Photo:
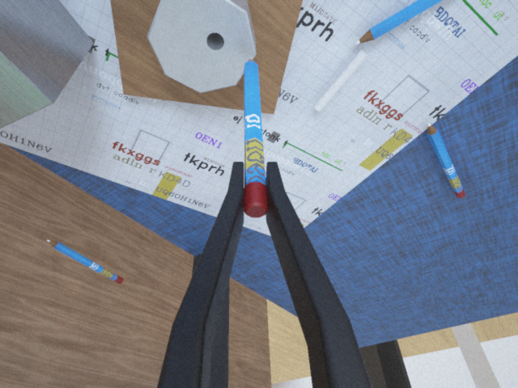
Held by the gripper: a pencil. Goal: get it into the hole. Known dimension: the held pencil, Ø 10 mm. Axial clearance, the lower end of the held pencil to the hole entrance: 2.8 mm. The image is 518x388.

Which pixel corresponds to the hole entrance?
(215, 41)
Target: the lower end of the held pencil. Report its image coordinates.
(250, 58)
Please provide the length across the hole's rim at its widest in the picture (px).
18 px
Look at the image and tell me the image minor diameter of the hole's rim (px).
17 px
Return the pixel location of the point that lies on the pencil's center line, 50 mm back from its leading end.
(251, 97)
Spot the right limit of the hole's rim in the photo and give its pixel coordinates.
(224, 42)
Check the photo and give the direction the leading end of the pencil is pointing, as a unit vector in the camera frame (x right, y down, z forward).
[-0.03, -0.74, 0.67]
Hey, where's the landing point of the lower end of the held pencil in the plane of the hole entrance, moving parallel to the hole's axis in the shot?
(250, 56)
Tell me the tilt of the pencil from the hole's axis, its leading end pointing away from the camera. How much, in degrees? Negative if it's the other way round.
0
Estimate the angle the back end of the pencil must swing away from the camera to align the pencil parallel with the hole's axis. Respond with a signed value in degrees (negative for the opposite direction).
0
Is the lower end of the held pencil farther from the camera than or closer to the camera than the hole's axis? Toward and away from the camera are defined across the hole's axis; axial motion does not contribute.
farther
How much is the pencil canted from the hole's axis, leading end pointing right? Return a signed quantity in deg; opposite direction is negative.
0
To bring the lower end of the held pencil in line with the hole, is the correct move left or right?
left
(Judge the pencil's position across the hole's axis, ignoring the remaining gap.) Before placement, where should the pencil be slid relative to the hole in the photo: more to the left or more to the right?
It should be slid more to the left.
